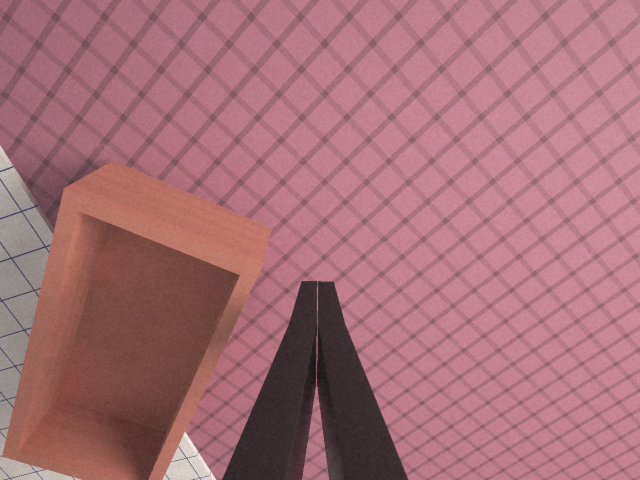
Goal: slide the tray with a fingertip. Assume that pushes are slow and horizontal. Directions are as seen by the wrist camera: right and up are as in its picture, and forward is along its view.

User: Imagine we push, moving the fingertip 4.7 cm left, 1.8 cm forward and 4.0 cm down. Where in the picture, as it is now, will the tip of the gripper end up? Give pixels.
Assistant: [166, 428]

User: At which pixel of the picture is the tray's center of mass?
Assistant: [138, 338]

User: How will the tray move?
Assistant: It slides, and turns clockwise by about 10° (seen from above).
